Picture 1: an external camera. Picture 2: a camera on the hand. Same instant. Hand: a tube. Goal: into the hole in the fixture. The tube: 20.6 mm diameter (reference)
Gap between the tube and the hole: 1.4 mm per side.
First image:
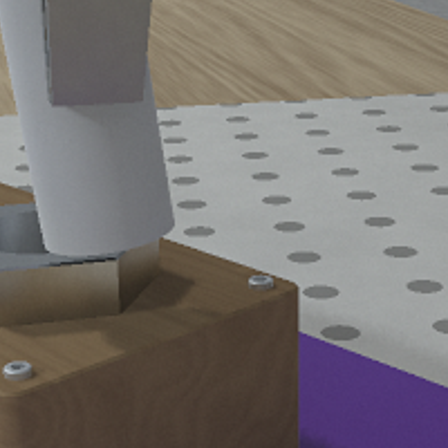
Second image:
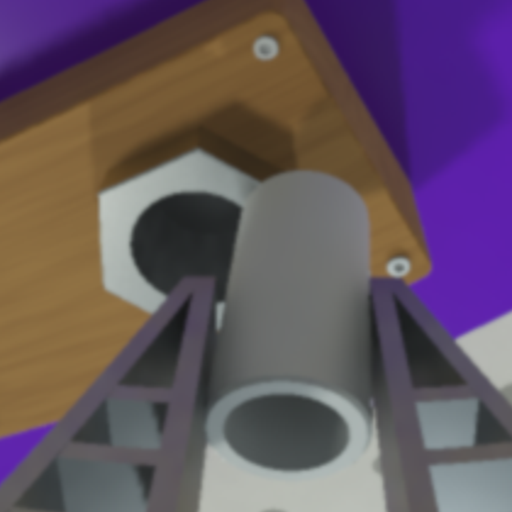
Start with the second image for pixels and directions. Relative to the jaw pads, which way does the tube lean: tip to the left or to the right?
Right

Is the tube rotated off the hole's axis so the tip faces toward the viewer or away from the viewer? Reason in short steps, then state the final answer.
If it were straight, the tube would be seen about 29° from end-on
It's seen about 36° from end-on
Its tail end leans 36 - 29 = 7° away from the viewer, so its tip points toward the viewer
Answer: Toward

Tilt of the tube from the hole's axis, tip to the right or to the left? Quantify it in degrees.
Right, 3 degrees

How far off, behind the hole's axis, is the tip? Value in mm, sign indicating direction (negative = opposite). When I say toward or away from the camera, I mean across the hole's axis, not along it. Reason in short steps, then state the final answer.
The second image: tip at (305, 222), hole at (197, 249)
The first image: tip at (109, 233), hole at (44, 230)
Let g be the gap along the axis, d the offset away from the second image's camera, and s the offset to the right in the second image
s ≈ 17.2 mm
In the second image it looks -7.5 mm out along the axis: 0.52 g + 0.85 d - 0.09 s = -7.5
In the first image it looks -1.1 mm out along the axis: 0.95 g - 0.31 s = -1.1
Solving: g = 4.5 mm, d = -9.7 mm
Answer: -9.7
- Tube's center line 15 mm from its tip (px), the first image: (92, 140)
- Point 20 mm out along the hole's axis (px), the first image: (35, 114)
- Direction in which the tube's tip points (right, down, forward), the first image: [0.17, 0.92, 0.34]
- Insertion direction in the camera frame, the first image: [0.04, 0.92, 0.38]
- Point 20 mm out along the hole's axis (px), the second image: (185, 314)
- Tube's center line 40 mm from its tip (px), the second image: (290, 395)
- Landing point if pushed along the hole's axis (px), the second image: (304, 210)
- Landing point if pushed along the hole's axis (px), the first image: (111, 260)

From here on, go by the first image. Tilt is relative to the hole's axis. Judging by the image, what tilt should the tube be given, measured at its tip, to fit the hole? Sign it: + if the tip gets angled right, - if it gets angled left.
-7°

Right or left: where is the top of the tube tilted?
left
